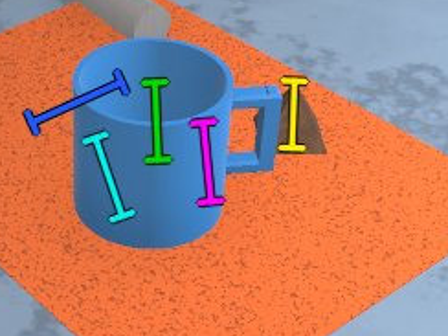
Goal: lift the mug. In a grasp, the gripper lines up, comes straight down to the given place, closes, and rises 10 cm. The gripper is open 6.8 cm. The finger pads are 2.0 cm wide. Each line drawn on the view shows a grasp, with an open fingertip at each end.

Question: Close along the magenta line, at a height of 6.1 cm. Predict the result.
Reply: It's held firmly, and lifts cleanly.
